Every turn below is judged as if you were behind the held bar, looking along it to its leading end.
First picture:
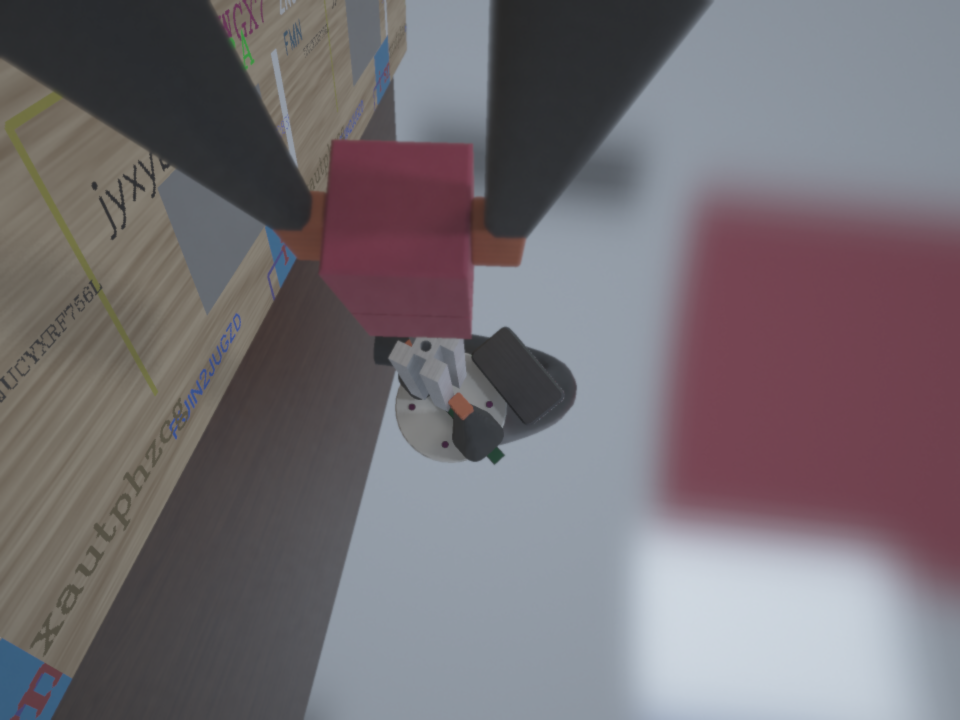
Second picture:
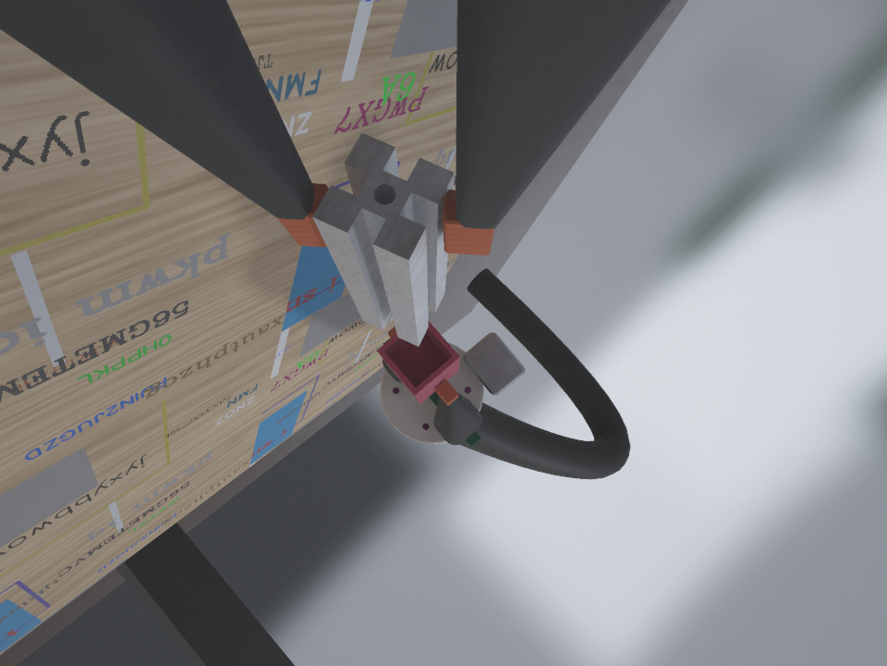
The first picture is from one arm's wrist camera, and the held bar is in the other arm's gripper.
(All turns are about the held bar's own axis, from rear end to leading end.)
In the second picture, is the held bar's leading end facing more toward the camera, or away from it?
Away
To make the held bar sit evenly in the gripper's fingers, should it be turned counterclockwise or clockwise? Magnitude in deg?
22° counterclockwise
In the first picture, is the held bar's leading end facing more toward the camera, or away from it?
Toward
